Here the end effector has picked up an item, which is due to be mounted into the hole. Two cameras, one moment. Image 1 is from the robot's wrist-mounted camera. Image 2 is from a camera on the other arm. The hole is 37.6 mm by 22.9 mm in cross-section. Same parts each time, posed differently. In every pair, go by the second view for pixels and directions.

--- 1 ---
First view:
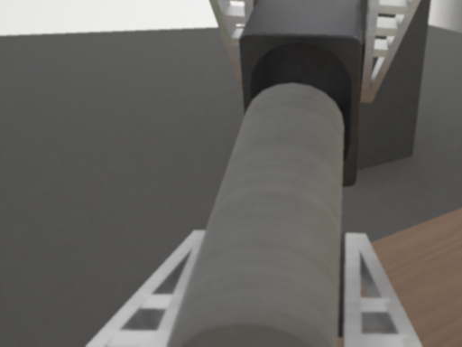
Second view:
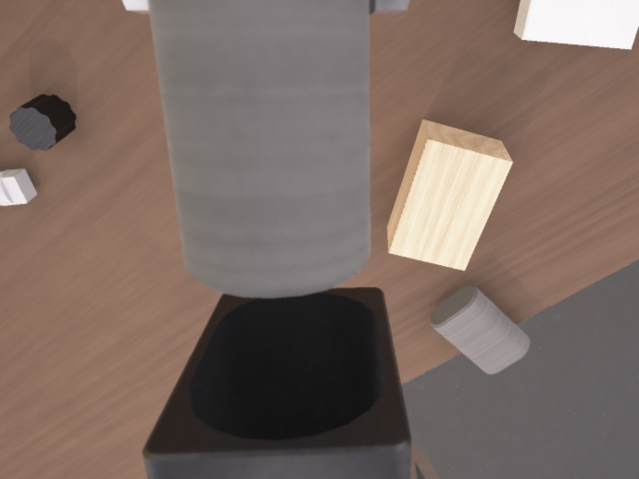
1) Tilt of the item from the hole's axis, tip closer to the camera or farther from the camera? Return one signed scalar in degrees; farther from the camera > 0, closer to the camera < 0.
0.0
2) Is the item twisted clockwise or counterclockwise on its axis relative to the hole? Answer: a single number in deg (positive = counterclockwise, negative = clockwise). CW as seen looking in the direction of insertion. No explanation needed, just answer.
0.0
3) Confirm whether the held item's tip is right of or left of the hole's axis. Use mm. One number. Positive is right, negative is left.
0
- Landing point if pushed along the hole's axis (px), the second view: (293,348)
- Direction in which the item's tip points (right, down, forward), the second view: [0.00, 0.93, 0.37]

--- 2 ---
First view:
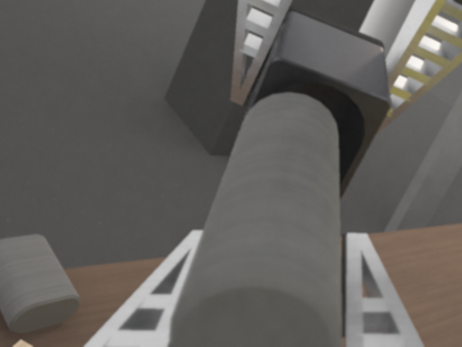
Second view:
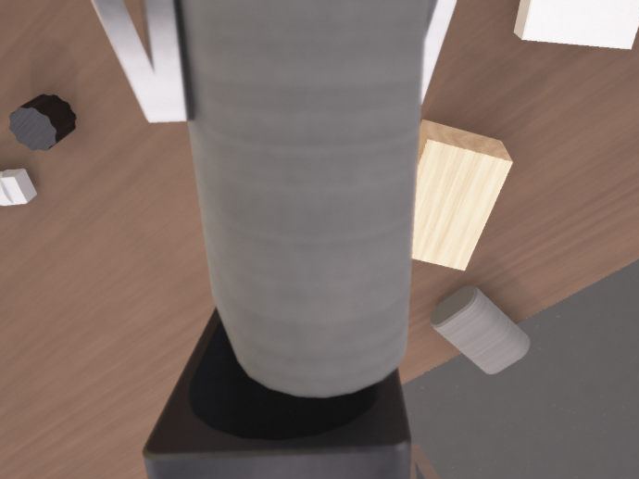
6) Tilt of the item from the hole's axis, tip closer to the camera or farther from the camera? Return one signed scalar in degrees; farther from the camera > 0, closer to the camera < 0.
7.2
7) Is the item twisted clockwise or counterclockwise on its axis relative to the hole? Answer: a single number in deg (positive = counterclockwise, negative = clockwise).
21.9
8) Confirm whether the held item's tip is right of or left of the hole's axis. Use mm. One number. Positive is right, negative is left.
1
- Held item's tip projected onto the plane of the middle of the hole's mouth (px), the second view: (304,348)
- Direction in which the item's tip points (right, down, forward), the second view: [-0.02, 0.88, 0.48]

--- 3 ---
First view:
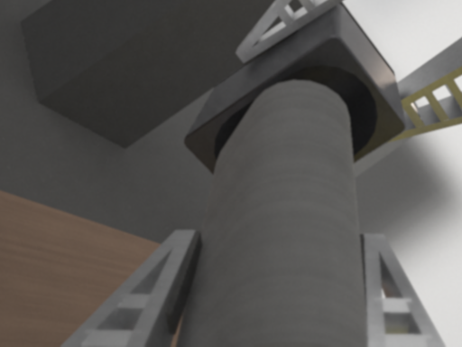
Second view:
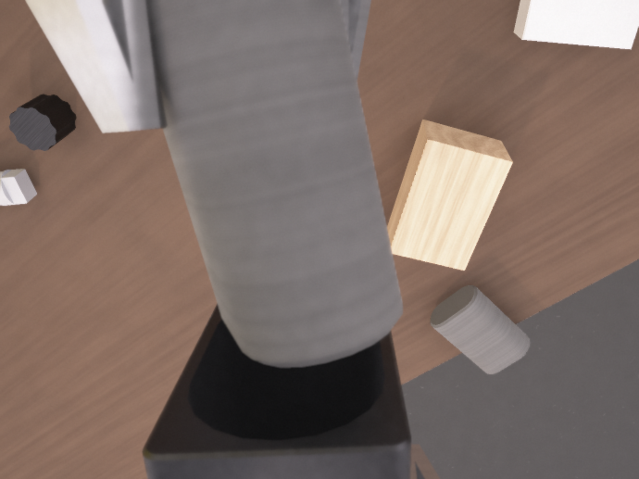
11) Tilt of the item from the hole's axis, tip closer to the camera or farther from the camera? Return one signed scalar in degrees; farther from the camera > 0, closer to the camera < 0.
-6.0
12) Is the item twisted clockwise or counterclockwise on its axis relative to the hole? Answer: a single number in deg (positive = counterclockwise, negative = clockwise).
21.7
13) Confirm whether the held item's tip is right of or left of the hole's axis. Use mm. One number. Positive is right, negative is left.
2
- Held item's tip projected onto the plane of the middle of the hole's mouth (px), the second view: (307,341)
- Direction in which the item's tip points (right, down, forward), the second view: [0.21, 0.93, 0.29]
